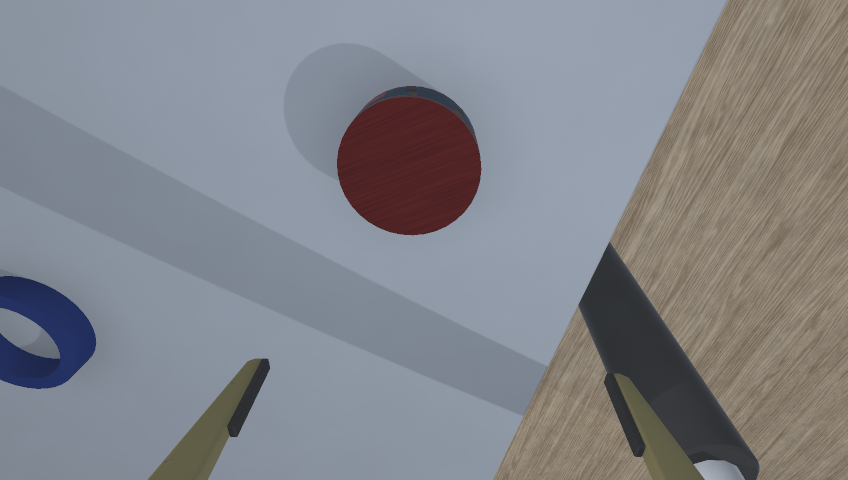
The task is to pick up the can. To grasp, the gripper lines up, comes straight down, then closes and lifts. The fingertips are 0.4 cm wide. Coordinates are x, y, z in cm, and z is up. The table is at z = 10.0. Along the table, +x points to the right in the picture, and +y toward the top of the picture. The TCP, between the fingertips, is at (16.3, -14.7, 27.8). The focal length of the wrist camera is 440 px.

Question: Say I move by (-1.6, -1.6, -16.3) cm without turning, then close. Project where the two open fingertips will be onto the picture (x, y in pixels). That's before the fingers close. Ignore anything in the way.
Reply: (337, 202) and (497, 207)

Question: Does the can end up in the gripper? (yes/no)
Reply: no

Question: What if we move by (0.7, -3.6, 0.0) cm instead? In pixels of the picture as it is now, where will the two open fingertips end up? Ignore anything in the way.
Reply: (306, 438) and (605, 452)

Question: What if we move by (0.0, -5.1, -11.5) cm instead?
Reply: (351, 287) and (527, 294)

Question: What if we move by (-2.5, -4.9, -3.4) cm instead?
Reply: (260, 388) and (499, 398)

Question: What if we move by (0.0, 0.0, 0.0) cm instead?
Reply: (270, 362) and (604, 376)

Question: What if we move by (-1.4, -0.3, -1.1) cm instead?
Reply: (242, 344) and (550, 357)

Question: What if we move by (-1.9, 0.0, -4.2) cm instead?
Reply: (260, 286) and (523, 296)

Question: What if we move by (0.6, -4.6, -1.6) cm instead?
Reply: (318, 419) and (584, 432)
